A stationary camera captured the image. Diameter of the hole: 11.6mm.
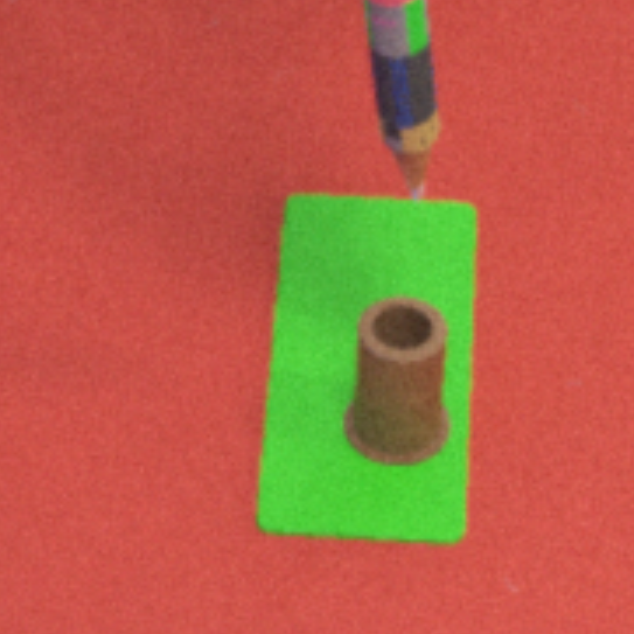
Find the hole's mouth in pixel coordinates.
(402, 327)
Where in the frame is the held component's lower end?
(417, 199)
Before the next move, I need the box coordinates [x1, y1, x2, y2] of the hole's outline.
[372, 305, 432, 349]
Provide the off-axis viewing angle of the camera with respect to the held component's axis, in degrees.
40 degrees
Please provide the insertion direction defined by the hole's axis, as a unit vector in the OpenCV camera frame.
[-0.02, 0.64, 0.77]
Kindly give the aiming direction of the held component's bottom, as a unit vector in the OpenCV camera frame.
[0.10, 0.55, 0.83]
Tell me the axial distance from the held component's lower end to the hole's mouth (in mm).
30.9 mm
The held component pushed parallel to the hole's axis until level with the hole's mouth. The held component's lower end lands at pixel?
(410, 317)
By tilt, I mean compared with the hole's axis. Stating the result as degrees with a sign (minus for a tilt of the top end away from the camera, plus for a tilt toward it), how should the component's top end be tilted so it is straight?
-7°
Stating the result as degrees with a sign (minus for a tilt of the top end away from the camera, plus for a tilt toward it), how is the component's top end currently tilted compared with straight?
+7°
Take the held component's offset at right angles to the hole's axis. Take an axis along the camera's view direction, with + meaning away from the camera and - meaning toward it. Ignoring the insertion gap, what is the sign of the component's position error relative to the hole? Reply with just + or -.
+
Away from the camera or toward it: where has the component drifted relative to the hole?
Away from it
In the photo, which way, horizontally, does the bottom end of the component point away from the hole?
Right
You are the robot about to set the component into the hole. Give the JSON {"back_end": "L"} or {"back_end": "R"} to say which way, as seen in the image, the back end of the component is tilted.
{"back_end": "L"}
